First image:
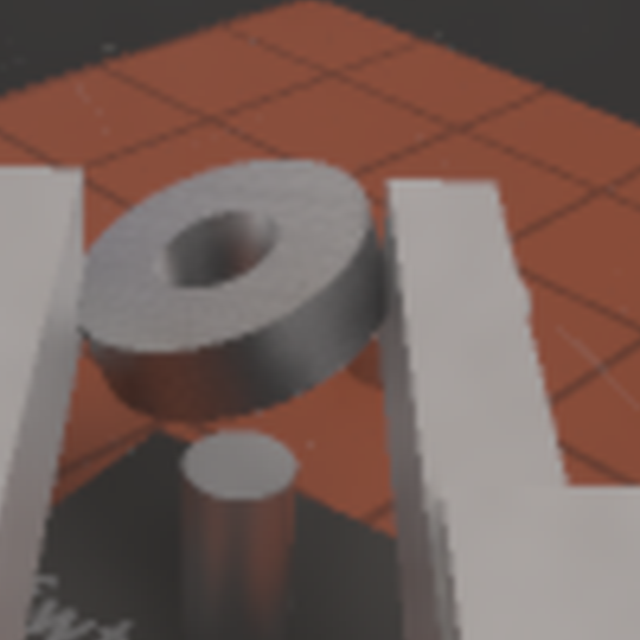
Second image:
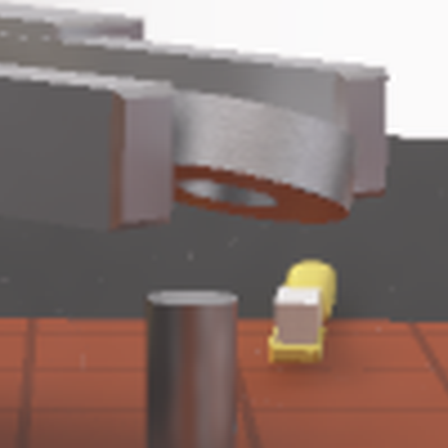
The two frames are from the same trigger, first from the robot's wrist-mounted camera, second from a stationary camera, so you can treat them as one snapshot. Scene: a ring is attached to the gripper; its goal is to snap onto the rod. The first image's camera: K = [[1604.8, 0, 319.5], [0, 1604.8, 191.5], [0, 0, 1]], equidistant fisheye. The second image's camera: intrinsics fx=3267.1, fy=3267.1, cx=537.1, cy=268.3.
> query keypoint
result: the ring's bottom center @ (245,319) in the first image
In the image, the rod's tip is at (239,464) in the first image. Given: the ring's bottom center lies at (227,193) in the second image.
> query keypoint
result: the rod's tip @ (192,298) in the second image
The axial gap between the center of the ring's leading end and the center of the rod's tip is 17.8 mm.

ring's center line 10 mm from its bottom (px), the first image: (220,258)
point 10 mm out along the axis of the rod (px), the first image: (241,402)
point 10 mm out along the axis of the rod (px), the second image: (193,236)
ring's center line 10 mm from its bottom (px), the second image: (238,133)
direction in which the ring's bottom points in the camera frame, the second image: [-0.17, 0.97, -0.16]
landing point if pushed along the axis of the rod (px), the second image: (225,303)
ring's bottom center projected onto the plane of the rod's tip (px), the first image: (242,431)
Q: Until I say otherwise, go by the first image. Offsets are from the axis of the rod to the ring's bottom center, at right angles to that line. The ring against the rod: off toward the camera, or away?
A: away
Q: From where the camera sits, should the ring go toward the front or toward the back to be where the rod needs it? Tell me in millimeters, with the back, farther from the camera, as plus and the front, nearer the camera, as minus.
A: -7.3 mm
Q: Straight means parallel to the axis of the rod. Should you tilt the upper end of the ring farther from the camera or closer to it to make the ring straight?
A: farther
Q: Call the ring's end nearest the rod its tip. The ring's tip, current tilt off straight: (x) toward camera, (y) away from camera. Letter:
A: y
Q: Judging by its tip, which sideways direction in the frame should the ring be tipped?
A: Left
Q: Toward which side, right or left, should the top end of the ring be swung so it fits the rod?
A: right
